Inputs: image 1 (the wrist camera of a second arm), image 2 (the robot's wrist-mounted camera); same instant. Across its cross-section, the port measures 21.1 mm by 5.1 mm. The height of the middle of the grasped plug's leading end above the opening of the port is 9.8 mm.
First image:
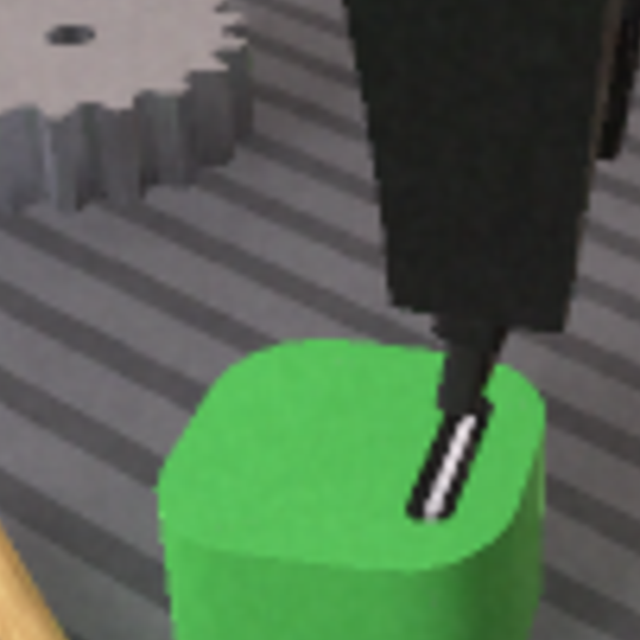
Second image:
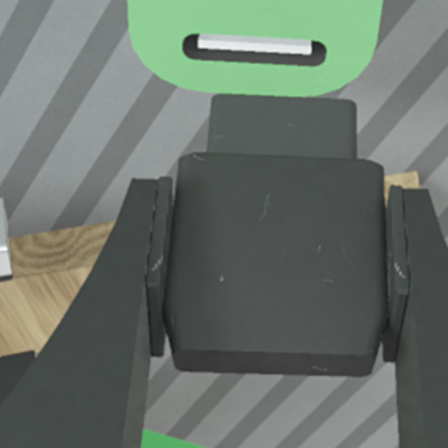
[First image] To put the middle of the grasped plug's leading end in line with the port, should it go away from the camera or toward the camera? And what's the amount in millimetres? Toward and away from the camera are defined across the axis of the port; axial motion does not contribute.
4 mm toward
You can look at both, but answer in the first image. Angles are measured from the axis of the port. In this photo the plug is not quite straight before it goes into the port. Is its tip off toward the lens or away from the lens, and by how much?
Away from the lens, 3°
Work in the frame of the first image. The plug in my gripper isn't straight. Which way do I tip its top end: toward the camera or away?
Away from the camera.
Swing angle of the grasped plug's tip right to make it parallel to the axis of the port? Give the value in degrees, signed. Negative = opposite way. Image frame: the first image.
+10
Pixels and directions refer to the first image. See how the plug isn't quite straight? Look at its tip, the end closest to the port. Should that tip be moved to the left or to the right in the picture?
Right
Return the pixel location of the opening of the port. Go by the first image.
[451, 455]
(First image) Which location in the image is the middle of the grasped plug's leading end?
[475, 357]
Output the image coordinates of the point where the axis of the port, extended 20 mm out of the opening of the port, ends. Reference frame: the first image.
[449, 298]
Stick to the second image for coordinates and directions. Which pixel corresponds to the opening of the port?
[254, 50]
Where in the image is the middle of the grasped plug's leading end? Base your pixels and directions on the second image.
[284, 104]
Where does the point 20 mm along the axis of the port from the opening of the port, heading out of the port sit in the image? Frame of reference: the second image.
[249, 145]
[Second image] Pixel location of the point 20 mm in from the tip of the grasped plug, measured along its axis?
[279, 225]
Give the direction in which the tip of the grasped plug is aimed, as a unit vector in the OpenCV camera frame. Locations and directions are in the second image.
[-0.01, -0.78, 0.62]
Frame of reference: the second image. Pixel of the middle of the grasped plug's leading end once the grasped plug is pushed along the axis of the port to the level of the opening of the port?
[285, 60]
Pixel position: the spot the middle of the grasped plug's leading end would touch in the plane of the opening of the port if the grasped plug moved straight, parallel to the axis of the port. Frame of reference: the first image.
[476, 430]
